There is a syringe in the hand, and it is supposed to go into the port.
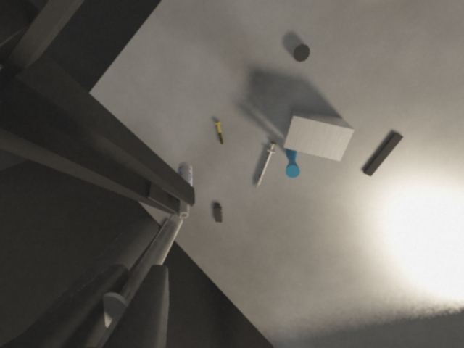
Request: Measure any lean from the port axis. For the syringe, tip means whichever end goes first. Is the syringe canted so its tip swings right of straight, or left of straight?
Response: Right
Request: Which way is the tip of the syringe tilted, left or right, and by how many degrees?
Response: Right, 11 degrees
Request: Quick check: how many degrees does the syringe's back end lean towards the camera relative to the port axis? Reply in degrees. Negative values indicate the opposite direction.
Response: 33
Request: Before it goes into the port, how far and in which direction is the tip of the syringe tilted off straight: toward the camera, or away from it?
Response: 33° away from the camera
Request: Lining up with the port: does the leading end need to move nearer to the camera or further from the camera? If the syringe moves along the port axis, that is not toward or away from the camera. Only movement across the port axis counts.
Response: Further
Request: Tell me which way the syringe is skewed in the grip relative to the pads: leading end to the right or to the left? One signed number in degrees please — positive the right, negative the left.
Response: 0
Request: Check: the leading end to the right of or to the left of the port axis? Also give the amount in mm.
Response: 3.1 mm left
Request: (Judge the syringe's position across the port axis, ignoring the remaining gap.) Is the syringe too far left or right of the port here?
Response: left
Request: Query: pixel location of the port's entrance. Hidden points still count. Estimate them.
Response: (183, 215)
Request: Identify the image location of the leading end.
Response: (179, 213)
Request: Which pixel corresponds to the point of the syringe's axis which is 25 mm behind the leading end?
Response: (170, 229)
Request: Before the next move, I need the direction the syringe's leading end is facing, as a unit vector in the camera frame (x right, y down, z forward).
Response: [0.00, -0.18, 0.98]
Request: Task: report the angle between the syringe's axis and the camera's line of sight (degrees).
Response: 25
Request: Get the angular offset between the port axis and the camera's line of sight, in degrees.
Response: 55
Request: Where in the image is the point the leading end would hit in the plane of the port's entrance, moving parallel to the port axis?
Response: (179, 210)
